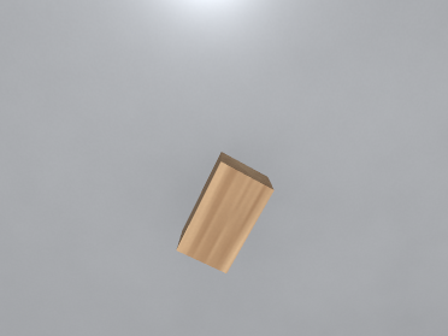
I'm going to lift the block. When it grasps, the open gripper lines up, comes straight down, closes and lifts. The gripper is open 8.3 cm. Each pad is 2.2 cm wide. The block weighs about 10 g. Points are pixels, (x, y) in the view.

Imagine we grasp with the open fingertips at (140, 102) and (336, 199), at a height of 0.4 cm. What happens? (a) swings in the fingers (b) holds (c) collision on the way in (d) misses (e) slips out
b
